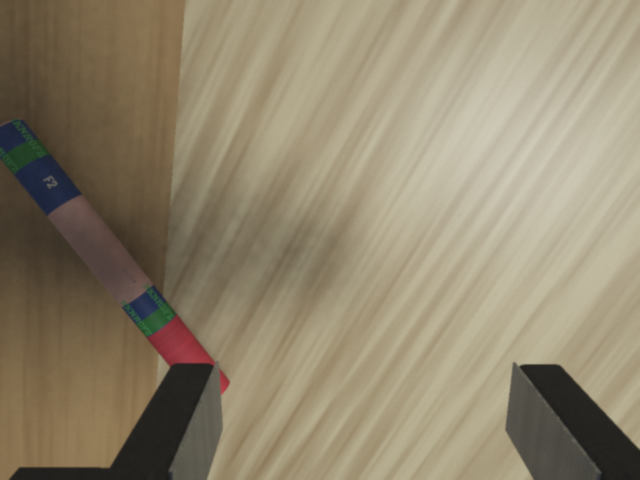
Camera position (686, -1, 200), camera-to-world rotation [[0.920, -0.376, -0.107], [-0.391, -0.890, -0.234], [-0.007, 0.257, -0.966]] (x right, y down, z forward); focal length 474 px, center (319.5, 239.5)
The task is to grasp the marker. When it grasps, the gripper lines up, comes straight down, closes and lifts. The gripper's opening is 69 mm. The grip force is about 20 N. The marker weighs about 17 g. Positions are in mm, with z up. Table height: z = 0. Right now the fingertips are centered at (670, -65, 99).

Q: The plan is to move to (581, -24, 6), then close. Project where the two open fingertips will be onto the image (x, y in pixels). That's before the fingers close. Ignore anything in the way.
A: (38, 265) and (198, 265)

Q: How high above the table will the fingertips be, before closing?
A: 6 mm

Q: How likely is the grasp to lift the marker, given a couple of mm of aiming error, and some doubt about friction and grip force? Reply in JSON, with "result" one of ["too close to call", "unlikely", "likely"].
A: {"result": "likely"}

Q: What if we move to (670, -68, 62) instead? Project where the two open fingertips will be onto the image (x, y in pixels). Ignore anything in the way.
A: (249, 335) and (467, 336)

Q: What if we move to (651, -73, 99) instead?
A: (166, 446) and (443, 447)

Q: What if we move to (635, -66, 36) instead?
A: (173, 332) and (356, 333)

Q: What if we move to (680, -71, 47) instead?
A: (286, 313) and (485, 313)

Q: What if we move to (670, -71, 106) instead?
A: (226, 435) and (528, 437)
